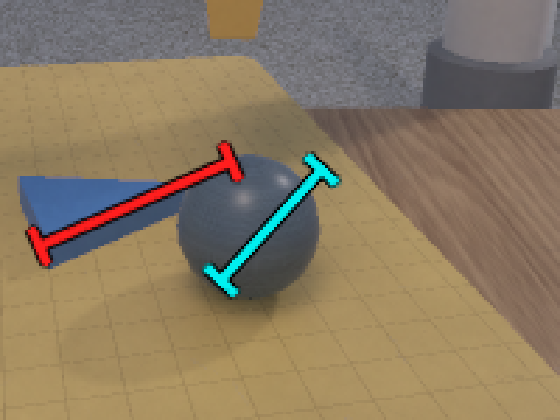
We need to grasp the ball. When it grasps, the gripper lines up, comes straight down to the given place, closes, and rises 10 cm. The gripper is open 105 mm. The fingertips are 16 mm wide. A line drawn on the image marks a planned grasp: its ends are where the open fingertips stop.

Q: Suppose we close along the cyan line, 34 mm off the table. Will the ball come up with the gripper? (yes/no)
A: yes
